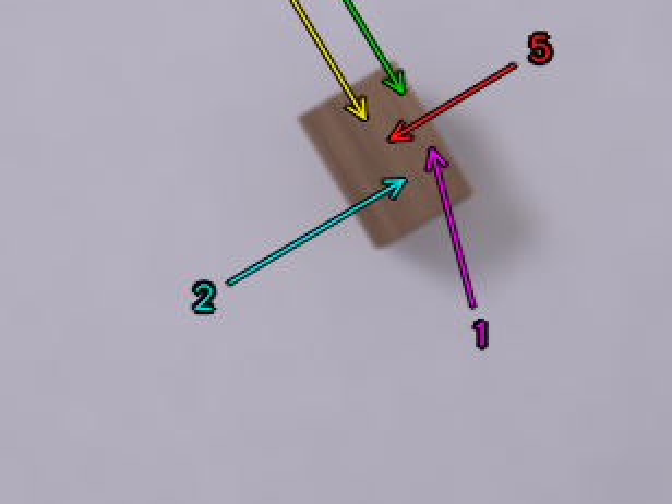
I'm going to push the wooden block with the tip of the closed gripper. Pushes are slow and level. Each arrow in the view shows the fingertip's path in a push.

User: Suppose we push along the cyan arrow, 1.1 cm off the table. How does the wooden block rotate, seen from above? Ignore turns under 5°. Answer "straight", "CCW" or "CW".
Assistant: CCW
